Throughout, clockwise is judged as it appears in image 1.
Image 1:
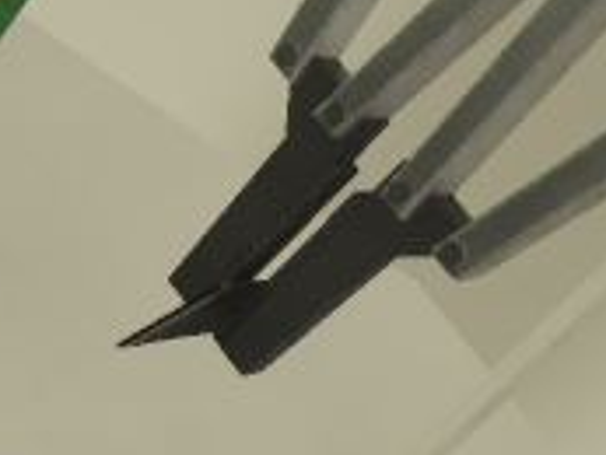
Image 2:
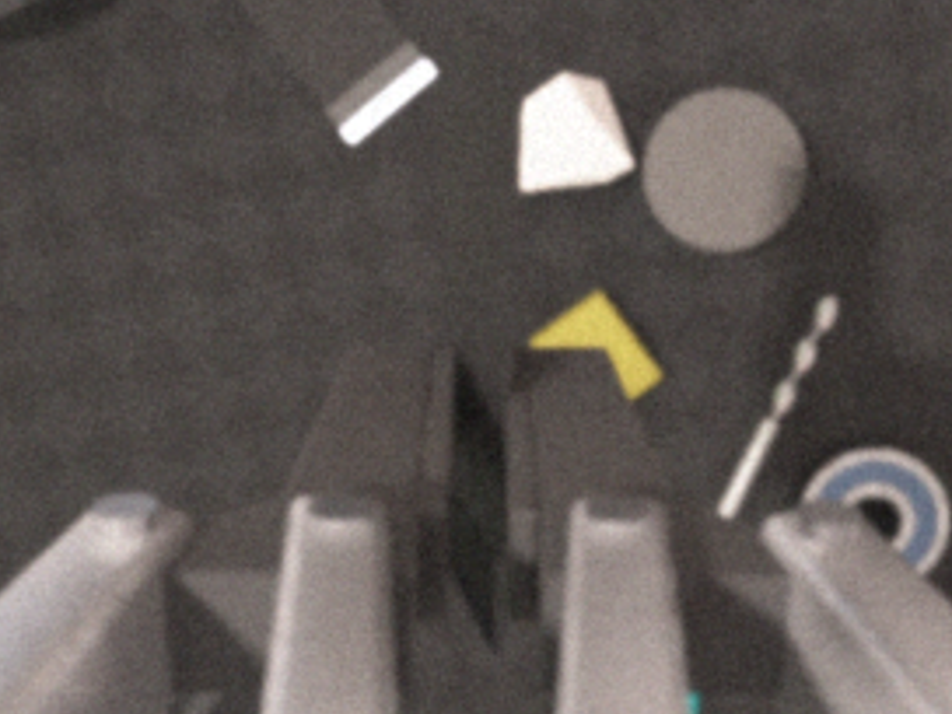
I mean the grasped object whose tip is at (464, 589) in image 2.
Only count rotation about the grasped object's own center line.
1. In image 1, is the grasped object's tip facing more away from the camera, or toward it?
Toward

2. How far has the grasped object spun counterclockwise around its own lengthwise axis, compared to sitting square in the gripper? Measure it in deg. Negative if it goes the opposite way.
-15

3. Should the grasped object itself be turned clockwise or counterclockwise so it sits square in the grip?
Counterclockwise
